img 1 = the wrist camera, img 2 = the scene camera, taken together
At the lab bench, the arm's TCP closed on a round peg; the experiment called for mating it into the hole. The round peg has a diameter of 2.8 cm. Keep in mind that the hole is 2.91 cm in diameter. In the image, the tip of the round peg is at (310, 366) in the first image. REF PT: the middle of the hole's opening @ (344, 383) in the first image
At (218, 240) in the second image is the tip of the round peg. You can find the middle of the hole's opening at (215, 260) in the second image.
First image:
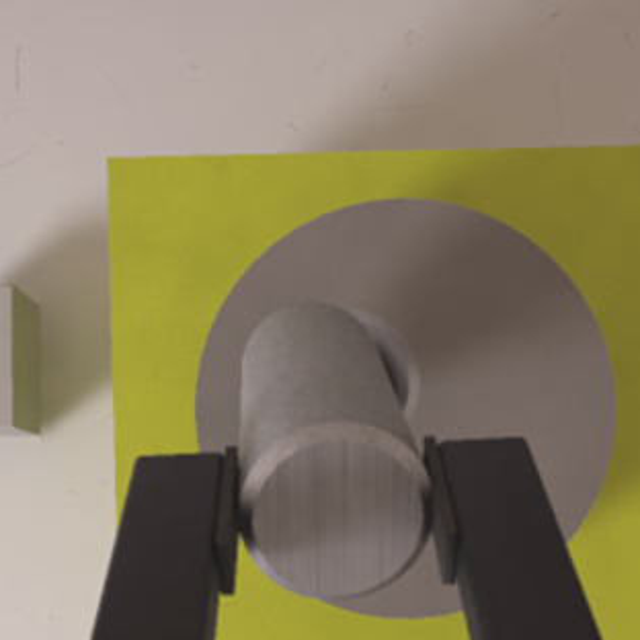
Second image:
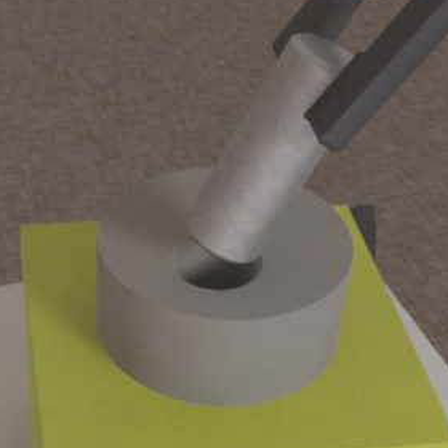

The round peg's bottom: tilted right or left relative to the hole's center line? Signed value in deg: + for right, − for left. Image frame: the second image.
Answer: -24.0

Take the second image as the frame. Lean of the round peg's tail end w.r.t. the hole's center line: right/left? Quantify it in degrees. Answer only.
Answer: right, 24.0 degrees

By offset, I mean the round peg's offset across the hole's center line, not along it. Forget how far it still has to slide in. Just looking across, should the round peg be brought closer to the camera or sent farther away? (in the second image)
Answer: farther away

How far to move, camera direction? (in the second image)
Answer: 7.7 mm away from the camera.

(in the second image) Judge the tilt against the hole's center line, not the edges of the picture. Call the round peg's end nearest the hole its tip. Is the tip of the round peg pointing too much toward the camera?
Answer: Yes

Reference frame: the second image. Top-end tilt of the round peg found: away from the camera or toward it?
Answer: The top end is tilted 8.7° away from the camera.
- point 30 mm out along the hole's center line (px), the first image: (350, 362)
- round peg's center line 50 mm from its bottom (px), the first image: (326, 456)
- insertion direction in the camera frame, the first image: [-0.02, 0.03, 1.00]
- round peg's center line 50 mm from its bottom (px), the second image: (293, 119)
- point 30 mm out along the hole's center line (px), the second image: (222, 190)
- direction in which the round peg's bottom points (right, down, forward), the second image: [-0.42, 0.73, 0.53]
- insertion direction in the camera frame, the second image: [0.00, 0.75, 0.66]
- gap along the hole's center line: 14.6 mm
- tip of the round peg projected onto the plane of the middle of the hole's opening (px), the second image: (215, 274)
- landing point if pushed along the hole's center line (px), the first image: (310, 376)
